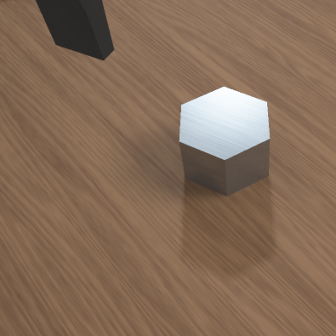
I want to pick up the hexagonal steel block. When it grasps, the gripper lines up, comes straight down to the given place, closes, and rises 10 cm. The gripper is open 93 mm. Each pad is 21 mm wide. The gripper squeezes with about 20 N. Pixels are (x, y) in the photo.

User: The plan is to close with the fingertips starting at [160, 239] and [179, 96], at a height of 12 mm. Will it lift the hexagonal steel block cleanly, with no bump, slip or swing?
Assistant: No.
